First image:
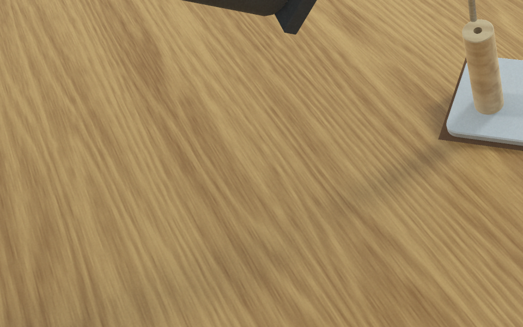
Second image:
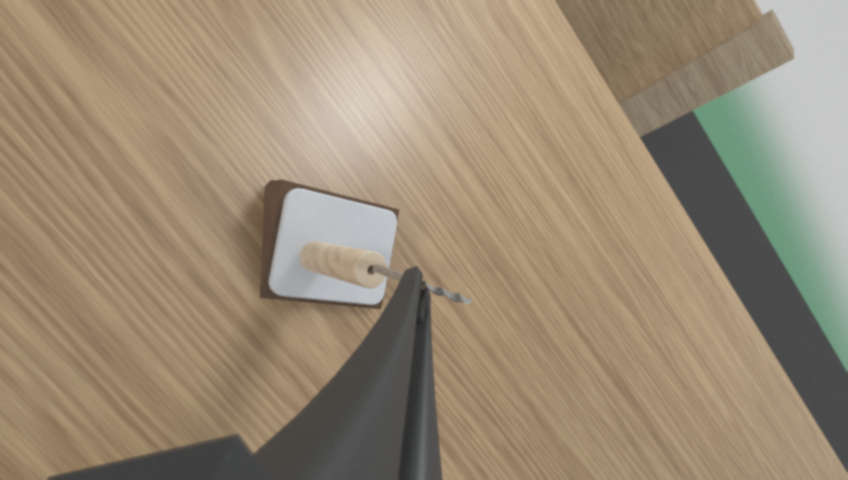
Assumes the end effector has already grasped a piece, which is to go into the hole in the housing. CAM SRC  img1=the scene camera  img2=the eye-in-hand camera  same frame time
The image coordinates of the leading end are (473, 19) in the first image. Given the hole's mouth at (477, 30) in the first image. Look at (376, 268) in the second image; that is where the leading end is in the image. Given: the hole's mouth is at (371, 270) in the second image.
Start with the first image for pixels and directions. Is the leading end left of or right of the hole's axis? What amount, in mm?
1.2 mm left

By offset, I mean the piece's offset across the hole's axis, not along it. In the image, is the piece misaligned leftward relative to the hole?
Yes

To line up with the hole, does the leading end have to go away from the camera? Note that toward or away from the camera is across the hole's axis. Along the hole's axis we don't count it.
No

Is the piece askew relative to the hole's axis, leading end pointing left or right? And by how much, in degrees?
2° left

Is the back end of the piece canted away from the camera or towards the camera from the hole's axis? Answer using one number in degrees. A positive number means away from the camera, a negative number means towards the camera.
-5

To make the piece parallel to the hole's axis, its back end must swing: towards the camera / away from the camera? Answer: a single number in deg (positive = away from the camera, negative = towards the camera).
+5
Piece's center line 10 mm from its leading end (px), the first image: (472, 5)
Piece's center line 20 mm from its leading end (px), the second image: (409, 280)
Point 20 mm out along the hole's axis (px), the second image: (401, 277)
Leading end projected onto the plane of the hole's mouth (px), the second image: (368, 266)
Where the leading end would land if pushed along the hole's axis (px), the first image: (474, 28)

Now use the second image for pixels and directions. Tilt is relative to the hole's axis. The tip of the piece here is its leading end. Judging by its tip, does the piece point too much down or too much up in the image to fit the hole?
up

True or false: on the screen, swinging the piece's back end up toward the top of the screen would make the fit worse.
False
